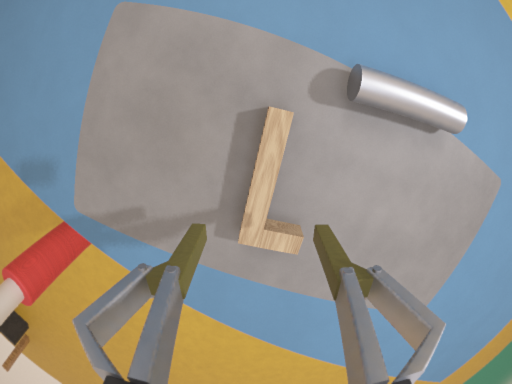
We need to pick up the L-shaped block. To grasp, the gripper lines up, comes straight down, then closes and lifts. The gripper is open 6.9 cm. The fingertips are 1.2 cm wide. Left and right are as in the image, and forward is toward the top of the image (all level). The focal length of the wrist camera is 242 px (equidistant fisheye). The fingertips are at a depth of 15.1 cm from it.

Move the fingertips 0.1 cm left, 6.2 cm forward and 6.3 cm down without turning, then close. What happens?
It's held firmly, and lifts cleanly.

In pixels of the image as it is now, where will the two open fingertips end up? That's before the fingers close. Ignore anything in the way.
[217, 126] and [302, 126]

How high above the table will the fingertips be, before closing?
0.4 cm
